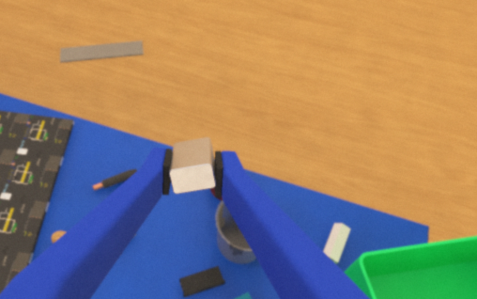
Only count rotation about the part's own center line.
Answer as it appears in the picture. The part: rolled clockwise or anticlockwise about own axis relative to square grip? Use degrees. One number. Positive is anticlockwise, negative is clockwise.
13
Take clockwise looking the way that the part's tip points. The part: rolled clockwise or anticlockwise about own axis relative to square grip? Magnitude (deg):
13 deg anticlockwise
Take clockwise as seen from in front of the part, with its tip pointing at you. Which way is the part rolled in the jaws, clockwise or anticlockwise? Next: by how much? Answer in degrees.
13 deg clockwise
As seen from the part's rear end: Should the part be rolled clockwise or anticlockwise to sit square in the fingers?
clockwise
